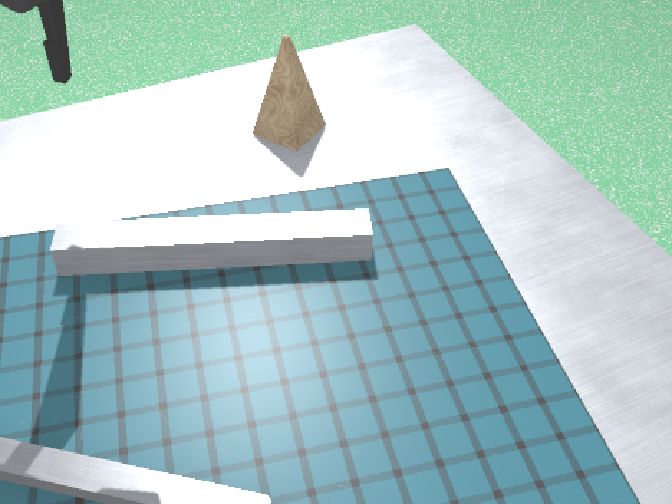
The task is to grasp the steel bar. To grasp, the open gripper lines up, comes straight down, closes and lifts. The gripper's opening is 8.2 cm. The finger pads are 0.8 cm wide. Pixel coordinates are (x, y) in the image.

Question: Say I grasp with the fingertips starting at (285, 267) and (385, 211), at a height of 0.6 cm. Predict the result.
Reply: It swings in the fingers, since they grip too far from its center of mass.
